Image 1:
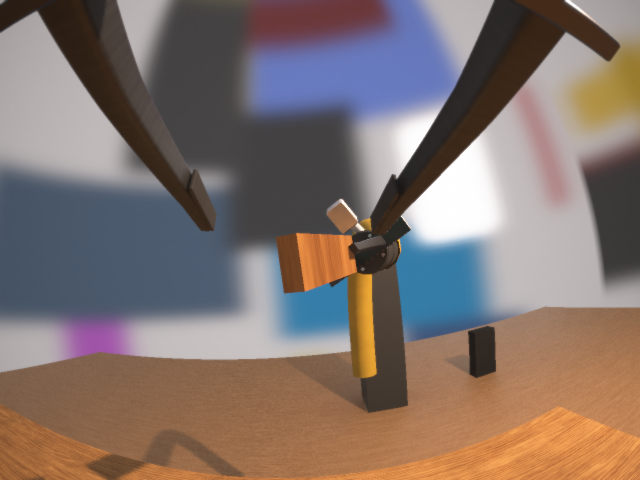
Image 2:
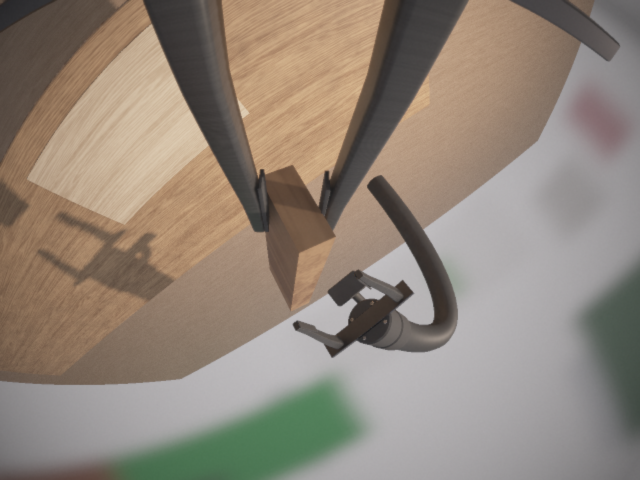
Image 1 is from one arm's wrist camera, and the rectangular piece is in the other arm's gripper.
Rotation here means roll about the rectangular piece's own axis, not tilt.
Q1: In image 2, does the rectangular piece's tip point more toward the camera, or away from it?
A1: away

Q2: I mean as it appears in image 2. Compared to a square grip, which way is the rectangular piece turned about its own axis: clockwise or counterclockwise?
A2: counterclockwise

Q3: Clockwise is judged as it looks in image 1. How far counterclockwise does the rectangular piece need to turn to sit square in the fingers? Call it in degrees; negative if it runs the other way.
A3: 27.0

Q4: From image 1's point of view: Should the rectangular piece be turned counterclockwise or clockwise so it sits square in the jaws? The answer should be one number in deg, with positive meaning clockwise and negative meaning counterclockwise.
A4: -27.0
